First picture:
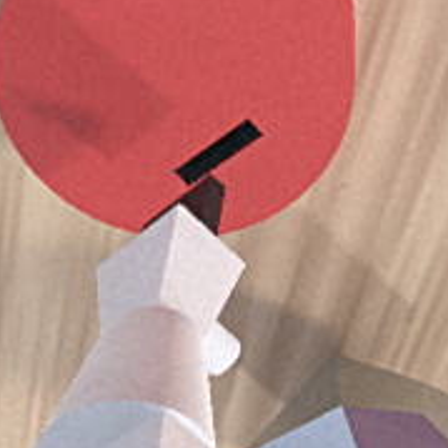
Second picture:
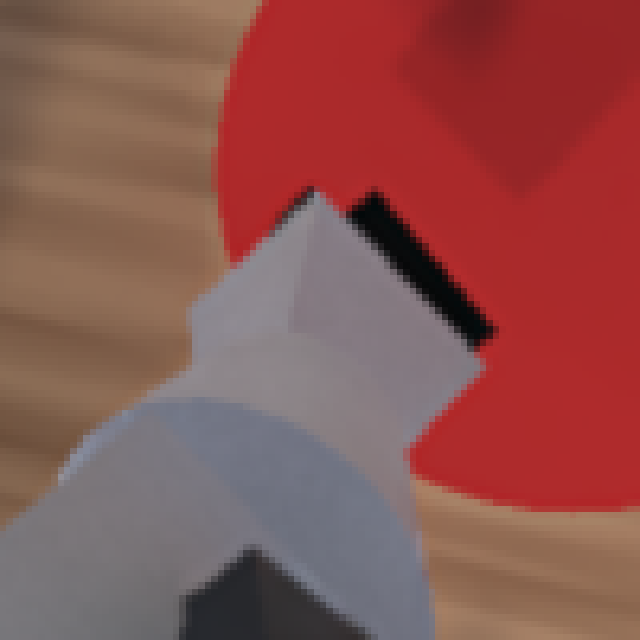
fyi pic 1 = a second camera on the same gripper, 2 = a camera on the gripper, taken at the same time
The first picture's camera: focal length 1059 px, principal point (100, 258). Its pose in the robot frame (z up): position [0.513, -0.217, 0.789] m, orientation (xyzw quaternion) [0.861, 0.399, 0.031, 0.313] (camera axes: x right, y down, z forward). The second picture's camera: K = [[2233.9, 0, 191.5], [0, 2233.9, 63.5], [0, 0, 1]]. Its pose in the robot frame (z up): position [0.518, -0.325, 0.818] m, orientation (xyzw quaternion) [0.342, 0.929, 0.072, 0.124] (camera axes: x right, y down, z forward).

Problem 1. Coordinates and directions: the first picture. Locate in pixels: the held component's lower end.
(183, 205)
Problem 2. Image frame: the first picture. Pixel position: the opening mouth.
(217, 153)
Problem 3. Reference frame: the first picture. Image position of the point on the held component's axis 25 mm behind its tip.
(162, 295)
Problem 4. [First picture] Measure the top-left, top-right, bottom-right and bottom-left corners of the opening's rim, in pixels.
(172, 171), (248, 117), (264, 135), (188, 187)
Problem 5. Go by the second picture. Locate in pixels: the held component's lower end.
(364, 265)
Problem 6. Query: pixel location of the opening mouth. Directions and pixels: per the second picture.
(419, 274)
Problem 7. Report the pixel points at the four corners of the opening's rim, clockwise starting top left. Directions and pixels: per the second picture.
(340, 216), (375, 188), (499, 332), (463, 359)
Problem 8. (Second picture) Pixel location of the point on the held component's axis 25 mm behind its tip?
(322, 371)
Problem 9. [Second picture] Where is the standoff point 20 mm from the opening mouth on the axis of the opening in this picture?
(399, 350)
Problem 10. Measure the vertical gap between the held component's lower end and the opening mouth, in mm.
12
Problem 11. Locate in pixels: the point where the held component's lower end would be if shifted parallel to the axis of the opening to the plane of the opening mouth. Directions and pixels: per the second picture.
(378, 226)
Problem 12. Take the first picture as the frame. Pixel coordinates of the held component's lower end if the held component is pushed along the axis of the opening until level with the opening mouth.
(192, 171)
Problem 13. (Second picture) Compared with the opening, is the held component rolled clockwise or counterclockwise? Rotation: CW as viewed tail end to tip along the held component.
counterclockwise
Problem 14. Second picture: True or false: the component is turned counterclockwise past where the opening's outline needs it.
True
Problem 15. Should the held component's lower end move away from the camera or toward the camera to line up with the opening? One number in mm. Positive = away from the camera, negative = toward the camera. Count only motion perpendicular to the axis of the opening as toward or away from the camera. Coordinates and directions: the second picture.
+3
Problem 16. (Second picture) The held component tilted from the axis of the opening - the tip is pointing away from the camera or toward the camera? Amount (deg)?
1° toward
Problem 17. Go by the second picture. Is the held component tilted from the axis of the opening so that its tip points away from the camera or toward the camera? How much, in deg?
1° toward
